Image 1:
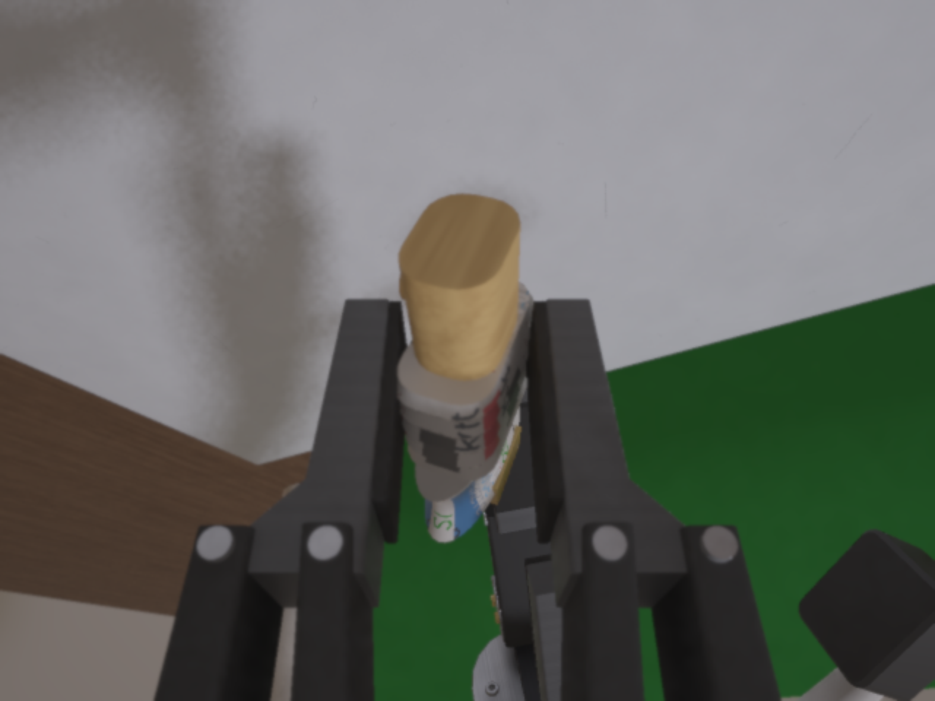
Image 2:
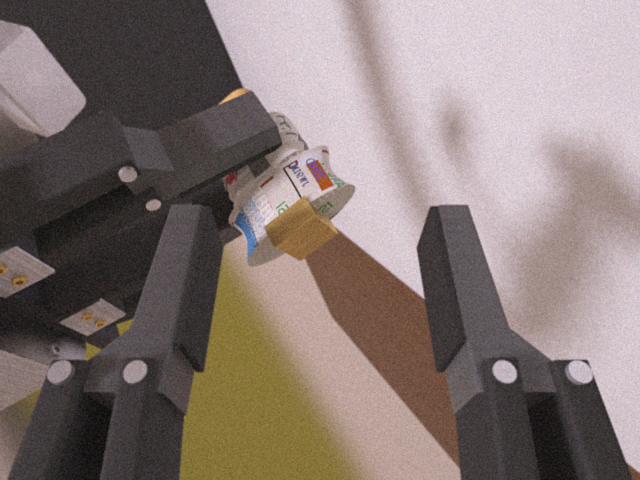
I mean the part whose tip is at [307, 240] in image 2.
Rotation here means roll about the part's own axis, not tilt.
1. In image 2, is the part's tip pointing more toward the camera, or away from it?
Toward

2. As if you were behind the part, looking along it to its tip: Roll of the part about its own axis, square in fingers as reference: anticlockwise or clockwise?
Clockwise
